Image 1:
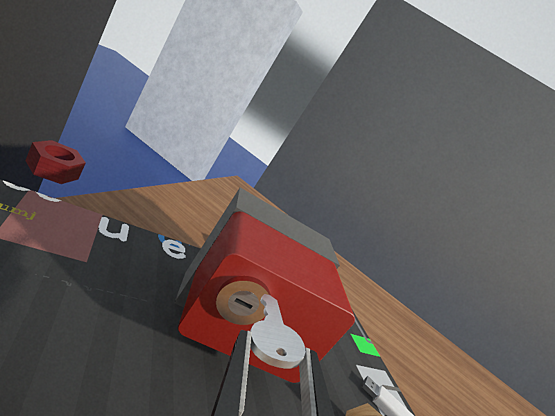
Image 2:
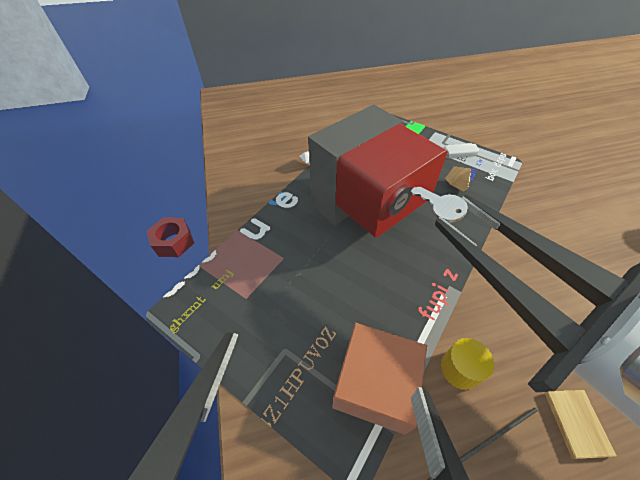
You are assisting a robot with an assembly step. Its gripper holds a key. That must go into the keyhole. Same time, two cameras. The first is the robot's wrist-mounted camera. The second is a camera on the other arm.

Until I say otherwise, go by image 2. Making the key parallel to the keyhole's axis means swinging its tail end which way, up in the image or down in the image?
Down
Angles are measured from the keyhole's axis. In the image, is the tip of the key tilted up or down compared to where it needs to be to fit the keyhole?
down
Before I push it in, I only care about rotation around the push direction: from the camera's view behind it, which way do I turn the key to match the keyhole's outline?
Clockwise
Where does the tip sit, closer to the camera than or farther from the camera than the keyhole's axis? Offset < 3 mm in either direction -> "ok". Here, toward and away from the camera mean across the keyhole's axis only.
Closer
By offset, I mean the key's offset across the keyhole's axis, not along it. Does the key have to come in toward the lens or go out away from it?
out
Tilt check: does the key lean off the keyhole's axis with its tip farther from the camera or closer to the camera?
Farther
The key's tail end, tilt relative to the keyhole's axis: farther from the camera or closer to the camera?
Closer
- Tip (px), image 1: [266, 296]
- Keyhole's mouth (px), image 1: [243, 303]
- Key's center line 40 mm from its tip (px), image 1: [281, 361]
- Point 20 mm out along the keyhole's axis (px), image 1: [241, 334]
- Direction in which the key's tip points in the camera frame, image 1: [-0.16, -0.31, 0.94]
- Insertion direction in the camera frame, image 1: [-0.05, -0.39, 0.92]
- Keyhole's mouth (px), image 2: [401, 201]
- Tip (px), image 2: [412, 189]
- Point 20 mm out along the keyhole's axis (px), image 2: [421, 216]
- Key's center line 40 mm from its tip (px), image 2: [462, 214]
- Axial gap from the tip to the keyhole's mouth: 3.7 mm
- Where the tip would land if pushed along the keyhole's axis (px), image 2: [408, 187]
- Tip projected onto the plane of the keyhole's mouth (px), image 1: [266, 291]
